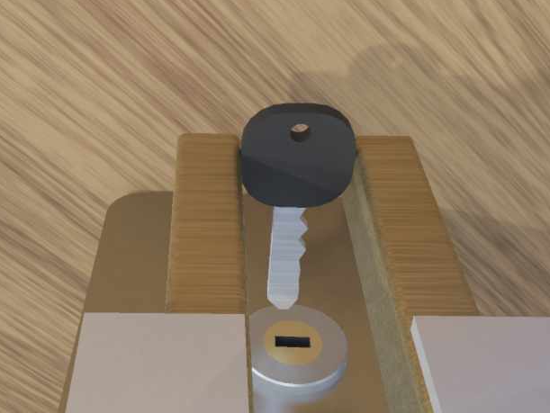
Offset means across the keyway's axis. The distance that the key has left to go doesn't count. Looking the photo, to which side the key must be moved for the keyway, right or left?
Right
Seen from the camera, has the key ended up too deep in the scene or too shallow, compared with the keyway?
Too deep
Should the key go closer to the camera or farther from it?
Closer
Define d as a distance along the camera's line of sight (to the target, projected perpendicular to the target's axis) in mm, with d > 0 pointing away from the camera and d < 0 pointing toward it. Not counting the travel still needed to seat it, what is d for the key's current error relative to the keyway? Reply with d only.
3.9
